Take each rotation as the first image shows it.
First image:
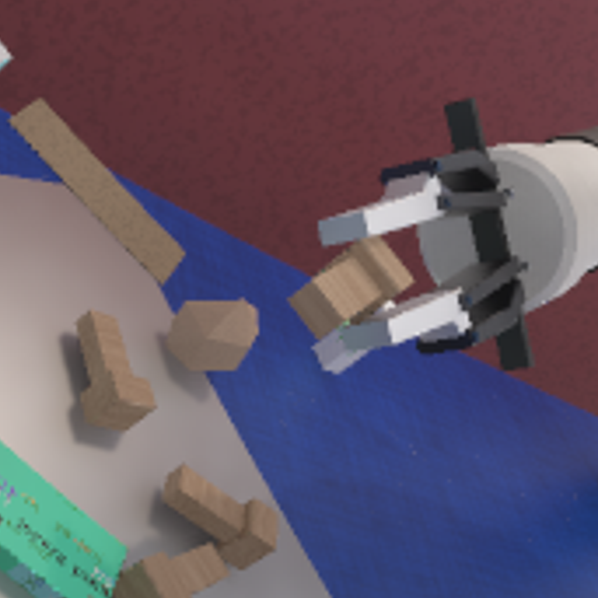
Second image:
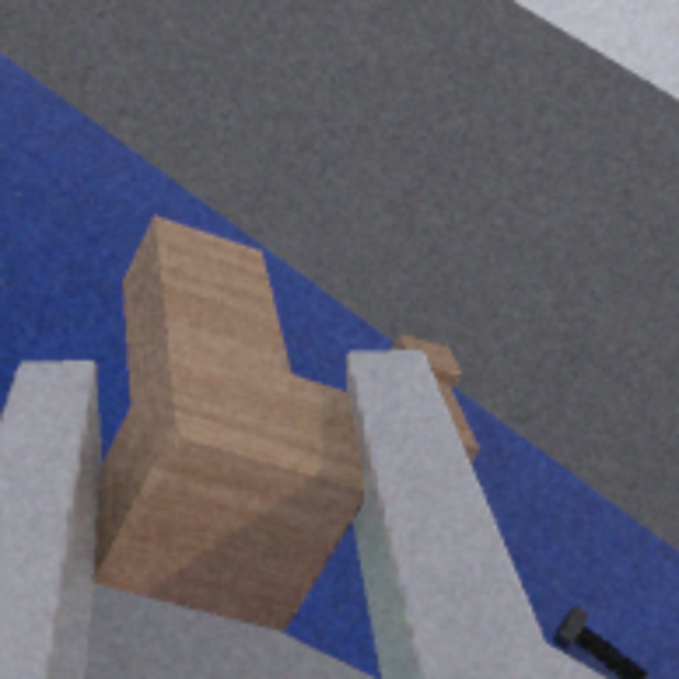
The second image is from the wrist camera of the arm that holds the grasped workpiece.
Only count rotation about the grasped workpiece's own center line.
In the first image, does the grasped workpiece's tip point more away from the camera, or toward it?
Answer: Toward

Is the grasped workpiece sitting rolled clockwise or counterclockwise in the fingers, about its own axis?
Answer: Counterclockwise

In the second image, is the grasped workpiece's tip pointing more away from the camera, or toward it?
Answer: Away
